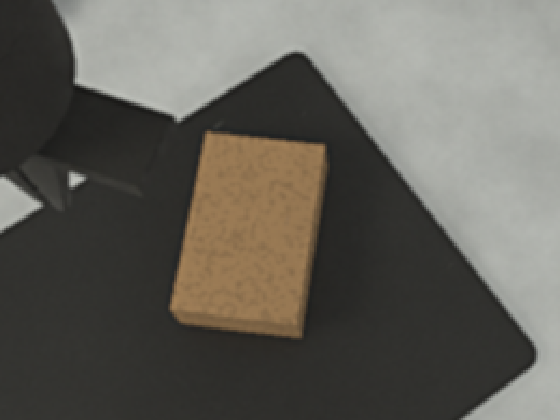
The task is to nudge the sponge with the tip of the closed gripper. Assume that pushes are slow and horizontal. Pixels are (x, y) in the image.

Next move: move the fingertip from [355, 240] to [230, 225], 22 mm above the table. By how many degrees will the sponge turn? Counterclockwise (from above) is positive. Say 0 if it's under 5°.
0
